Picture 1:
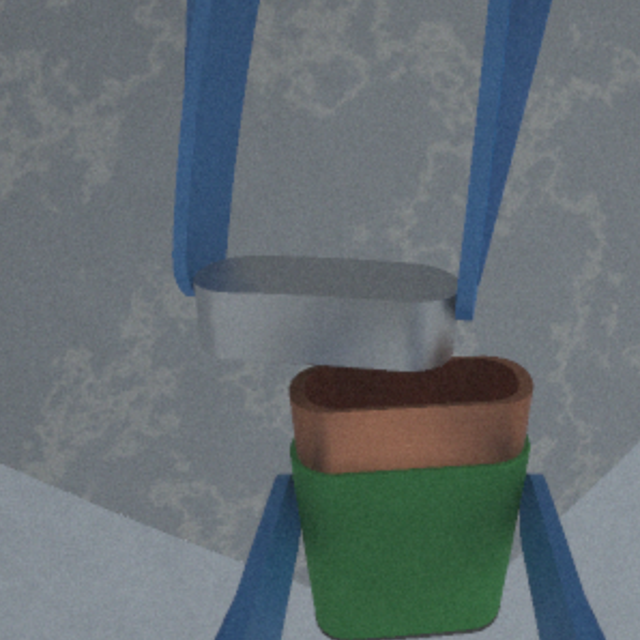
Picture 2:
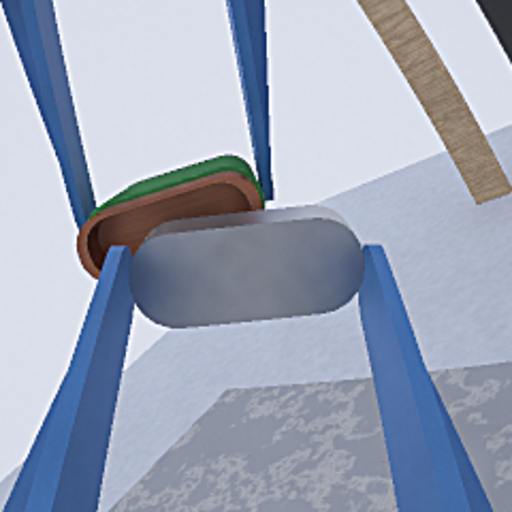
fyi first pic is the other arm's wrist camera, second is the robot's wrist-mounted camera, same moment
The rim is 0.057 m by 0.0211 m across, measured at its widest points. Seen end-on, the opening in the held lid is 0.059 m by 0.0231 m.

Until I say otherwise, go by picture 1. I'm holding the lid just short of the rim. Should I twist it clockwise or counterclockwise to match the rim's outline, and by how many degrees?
Counterclockwise, 10 degrees.
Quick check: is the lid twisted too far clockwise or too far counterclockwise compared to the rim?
clockwise
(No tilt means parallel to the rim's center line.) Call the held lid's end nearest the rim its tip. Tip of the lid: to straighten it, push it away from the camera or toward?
Away
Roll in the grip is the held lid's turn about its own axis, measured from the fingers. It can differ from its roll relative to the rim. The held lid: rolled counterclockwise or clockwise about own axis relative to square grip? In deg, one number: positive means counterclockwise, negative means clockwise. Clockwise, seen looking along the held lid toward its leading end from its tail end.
6
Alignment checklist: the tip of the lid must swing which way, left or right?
right
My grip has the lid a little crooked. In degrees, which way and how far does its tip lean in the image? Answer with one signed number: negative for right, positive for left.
3°
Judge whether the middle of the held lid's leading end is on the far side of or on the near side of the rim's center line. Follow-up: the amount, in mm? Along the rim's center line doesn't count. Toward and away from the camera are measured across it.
12.4 mm to the far side
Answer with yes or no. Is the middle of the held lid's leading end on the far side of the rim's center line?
yes
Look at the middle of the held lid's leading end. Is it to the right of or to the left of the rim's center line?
left
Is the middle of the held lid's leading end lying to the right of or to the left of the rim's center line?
left
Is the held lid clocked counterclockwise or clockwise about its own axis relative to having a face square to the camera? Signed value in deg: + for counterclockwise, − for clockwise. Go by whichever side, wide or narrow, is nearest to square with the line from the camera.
-10
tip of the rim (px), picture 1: (412, 381)
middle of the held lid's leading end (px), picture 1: (324, 340)
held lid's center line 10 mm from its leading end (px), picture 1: (324, 302)
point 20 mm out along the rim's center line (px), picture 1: (414, 303)
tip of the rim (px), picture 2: (168, 230)
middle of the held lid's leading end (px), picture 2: (246, 256)
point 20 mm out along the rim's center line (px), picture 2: (160, 243)
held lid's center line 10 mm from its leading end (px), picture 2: (246, 267)
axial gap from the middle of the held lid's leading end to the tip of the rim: 4.8 mm
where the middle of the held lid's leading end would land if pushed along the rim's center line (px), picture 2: (246, 253)
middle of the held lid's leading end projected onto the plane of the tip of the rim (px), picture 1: (326, 357)
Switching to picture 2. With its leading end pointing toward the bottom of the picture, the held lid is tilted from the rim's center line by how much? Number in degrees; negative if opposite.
-4
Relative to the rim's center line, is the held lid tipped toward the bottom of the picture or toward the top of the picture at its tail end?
down
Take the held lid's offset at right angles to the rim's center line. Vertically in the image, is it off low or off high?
Low
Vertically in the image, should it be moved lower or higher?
Higher
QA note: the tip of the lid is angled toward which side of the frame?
Right
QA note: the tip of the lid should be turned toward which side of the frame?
Left
